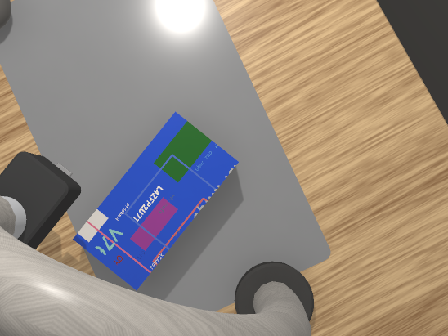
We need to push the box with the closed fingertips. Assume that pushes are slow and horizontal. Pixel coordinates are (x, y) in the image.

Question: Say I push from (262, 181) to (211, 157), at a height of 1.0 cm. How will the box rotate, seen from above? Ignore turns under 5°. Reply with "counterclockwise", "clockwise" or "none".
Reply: counterclockwise

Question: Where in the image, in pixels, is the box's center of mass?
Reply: (158, 200)

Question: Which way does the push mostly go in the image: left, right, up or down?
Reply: left
